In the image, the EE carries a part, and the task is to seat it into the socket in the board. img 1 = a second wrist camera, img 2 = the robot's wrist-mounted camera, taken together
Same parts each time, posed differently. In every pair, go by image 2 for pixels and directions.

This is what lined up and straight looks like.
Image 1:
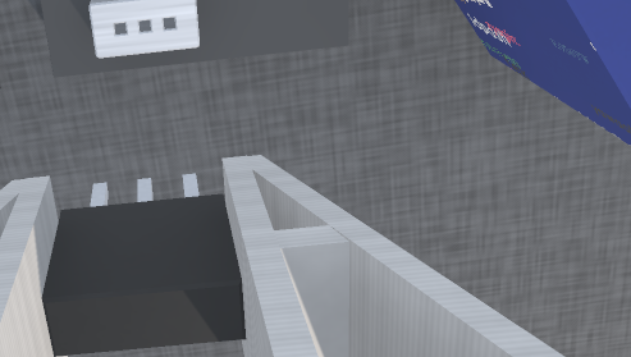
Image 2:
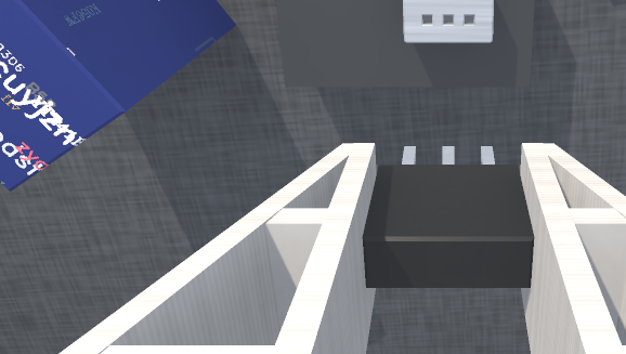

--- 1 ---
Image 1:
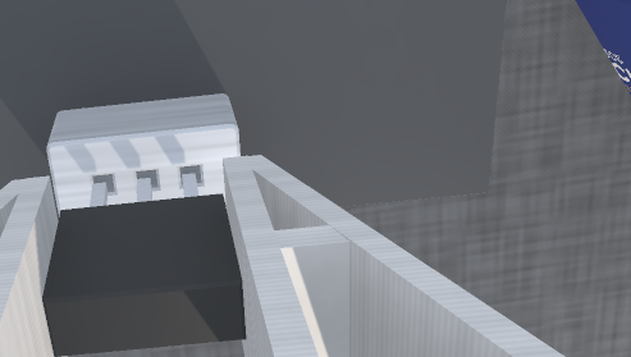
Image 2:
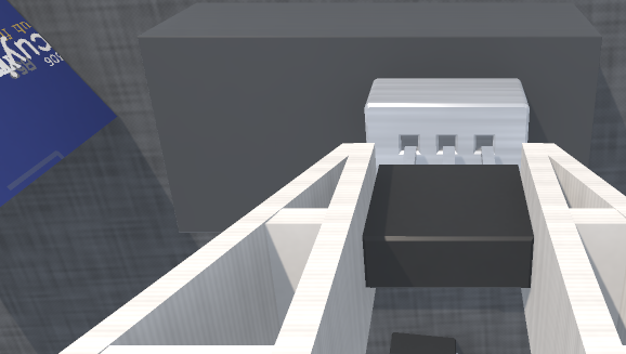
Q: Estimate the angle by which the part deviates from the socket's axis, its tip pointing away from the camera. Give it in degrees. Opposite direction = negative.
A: 0
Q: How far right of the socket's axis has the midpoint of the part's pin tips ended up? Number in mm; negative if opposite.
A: +0.2
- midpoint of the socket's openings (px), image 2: (447, 144)
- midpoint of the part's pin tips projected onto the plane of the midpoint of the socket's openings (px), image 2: (448, 146)

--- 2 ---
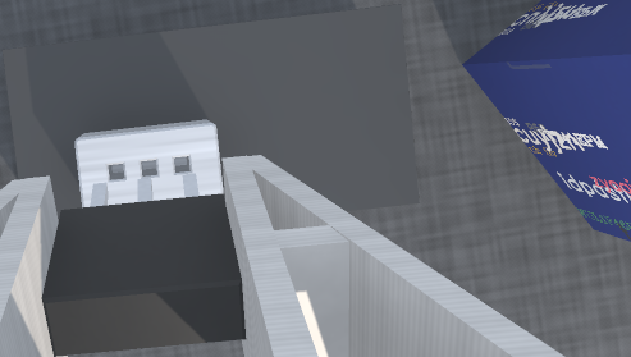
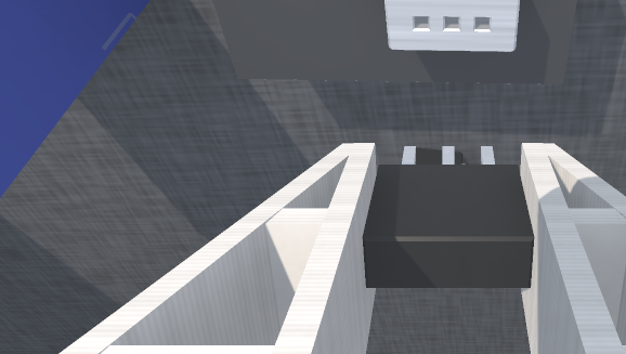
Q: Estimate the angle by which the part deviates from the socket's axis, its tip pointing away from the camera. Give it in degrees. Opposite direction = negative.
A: +20
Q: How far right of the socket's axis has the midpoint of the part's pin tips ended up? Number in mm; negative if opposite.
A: +0.4
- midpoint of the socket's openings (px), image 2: (451, 23)
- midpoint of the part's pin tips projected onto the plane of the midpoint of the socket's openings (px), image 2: (453, 31)

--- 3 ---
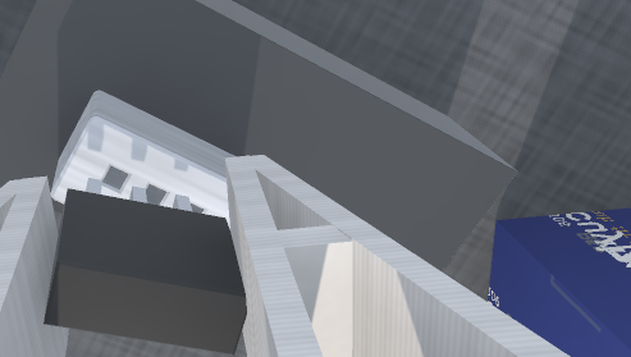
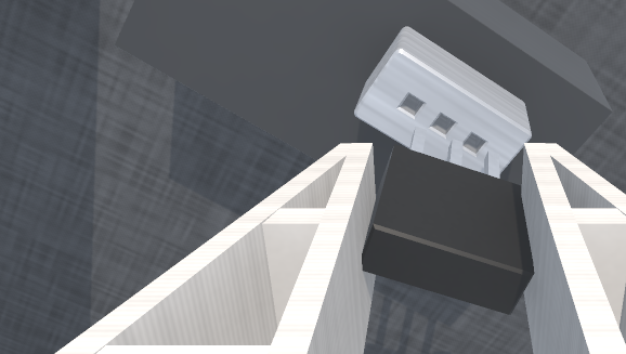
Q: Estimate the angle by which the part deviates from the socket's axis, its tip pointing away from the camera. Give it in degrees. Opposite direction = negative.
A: -3
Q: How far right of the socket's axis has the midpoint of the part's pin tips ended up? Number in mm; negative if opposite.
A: +1.8
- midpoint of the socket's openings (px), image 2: (443, 125)
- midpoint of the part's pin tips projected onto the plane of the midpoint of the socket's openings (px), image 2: (456, 137)

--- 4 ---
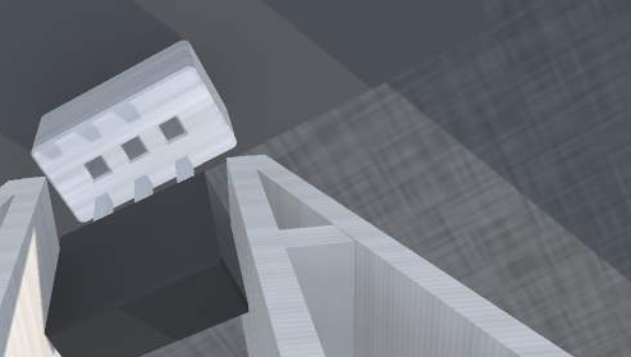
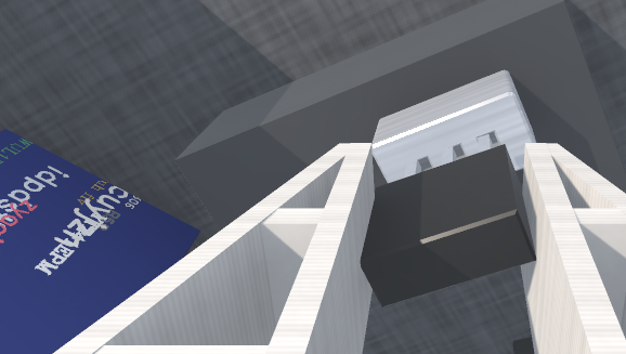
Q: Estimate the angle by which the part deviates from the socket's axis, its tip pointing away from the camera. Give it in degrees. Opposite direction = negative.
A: 0
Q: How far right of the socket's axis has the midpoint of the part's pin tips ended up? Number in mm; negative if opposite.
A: -0.9
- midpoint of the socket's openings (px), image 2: (455, 155)
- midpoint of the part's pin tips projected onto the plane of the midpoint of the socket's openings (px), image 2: (449, 140)

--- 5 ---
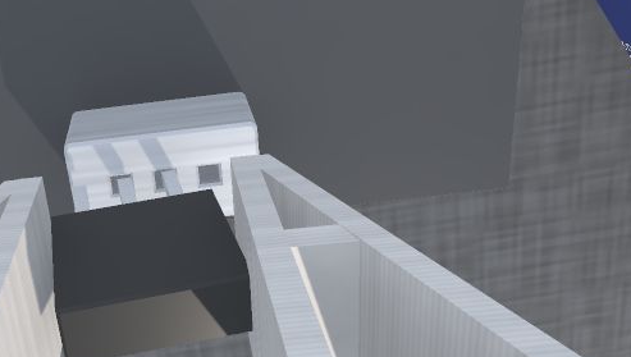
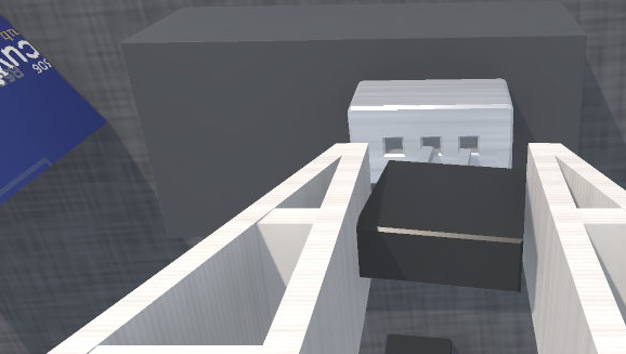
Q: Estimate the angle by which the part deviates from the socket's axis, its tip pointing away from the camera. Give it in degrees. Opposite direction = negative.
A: +2
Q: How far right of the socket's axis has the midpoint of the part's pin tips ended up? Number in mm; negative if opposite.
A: +4.6
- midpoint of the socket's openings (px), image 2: (431, 146)
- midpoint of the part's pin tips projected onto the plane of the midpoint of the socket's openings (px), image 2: (465, 150)
